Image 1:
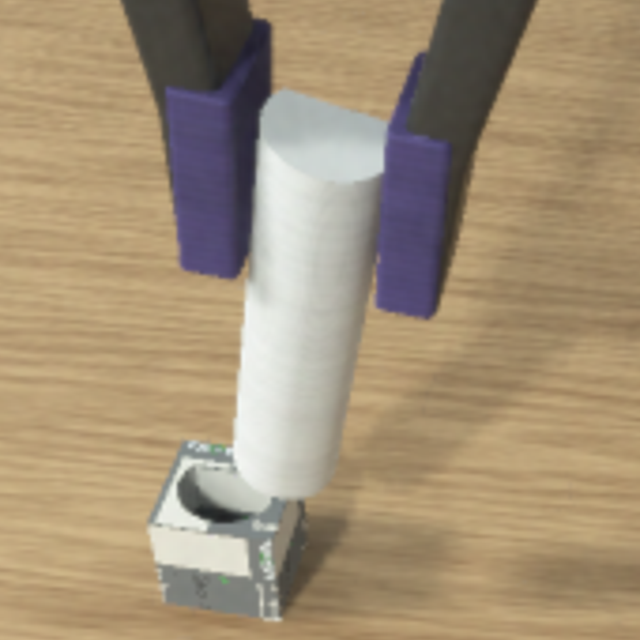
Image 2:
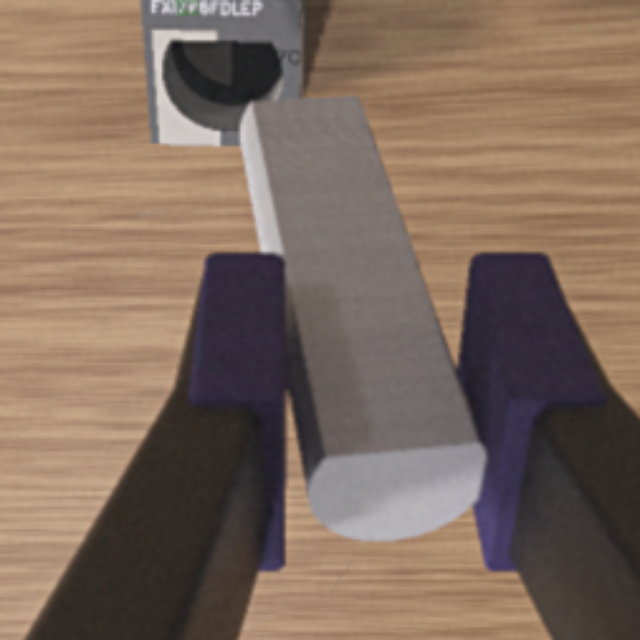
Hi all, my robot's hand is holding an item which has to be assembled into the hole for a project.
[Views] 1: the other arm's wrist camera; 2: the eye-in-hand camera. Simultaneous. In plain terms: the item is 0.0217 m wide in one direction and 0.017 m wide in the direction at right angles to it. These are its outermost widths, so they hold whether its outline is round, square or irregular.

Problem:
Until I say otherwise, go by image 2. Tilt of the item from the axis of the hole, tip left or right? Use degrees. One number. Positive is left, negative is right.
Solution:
12.5
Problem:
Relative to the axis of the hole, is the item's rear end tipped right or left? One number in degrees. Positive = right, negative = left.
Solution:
12.5
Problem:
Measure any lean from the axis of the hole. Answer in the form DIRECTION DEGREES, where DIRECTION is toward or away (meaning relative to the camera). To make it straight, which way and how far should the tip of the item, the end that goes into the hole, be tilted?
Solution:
away 5.8
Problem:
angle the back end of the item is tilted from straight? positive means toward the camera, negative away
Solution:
-5.8°
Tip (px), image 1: (285, 457)
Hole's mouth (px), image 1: (226, 488)
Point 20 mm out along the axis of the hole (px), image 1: (216, 414)
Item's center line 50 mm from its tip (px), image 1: (311, 271)
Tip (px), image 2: (303, 130)
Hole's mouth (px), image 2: (222, 75)
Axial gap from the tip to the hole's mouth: 14.7 mm
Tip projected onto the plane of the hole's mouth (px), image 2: (307, 97)
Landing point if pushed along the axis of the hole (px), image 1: (290, 510)
